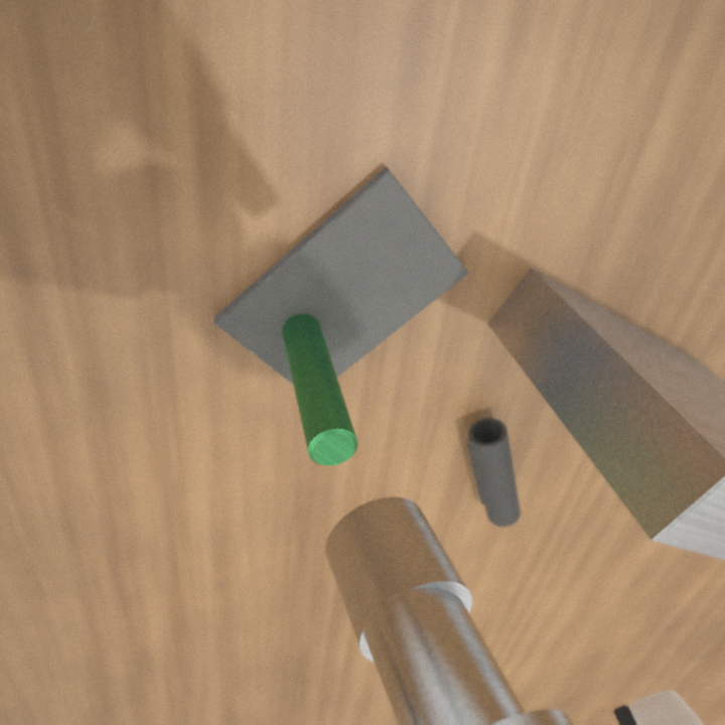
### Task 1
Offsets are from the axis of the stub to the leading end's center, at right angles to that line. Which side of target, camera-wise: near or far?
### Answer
Near.

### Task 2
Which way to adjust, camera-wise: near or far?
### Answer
Far.

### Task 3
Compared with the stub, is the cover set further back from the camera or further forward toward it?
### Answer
Further forward

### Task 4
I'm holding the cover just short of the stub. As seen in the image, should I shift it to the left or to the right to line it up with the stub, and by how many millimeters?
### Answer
To the left, 3.2 mm

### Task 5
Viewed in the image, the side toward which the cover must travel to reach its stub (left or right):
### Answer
Left

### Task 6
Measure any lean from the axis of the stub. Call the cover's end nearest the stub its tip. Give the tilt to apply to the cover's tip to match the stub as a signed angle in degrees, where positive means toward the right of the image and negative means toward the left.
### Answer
+7°

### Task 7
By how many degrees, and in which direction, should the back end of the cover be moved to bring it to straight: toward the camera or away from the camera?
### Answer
3°, away from the camera

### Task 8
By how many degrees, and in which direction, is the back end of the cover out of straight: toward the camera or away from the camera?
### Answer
3°, toward the camera

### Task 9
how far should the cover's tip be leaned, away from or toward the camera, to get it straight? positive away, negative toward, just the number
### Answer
-3°
